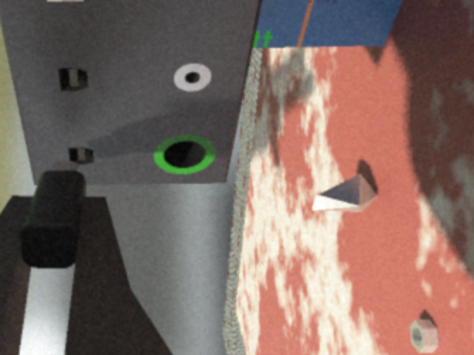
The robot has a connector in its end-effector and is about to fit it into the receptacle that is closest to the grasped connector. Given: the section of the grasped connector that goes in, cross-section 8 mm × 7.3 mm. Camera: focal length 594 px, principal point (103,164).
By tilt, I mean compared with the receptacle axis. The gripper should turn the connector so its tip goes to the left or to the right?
So the tip goes to the left.
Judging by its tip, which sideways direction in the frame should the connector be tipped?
Left
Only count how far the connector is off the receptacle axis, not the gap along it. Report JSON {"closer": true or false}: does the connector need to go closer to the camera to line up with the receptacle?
{"closer": false}
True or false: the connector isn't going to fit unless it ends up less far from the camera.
False
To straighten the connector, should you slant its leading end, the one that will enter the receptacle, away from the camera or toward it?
toward
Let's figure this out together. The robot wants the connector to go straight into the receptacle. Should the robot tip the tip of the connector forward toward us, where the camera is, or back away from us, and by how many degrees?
Forward toward us, 28 degrees.
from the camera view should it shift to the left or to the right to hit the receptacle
to the right
